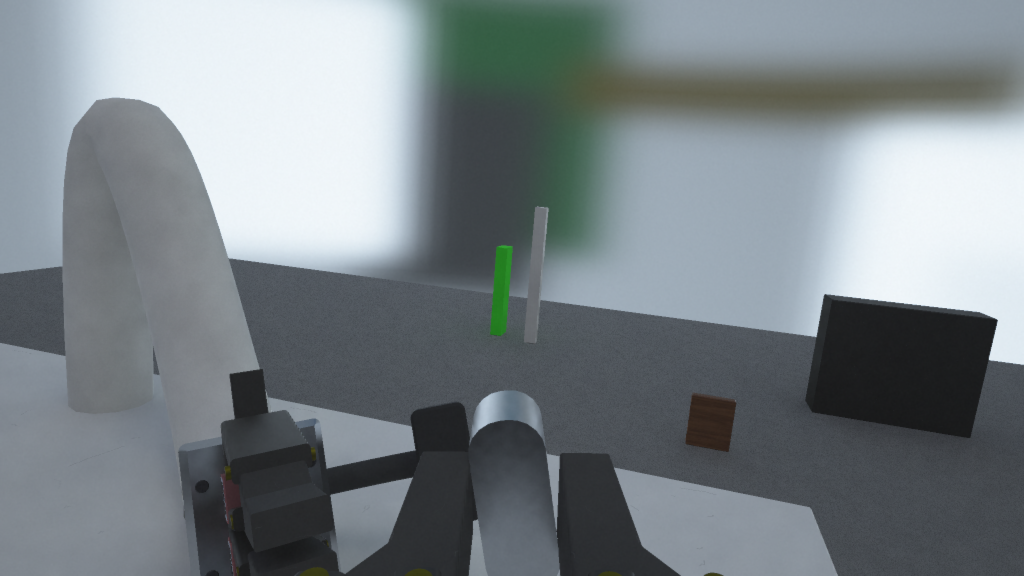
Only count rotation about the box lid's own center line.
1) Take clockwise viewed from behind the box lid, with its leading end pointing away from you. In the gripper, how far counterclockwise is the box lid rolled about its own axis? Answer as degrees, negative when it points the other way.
8
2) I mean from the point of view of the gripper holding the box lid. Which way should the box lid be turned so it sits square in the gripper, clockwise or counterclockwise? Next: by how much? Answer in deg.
clockwise, 8°
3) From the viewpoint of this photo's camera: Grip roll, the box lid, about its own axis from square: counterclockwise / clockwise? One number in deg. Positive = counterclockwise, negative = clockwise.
8
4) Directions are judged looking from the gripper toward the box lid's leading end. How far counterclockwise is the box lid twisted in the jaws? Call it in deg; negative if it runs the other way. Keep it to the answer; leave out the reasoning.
8
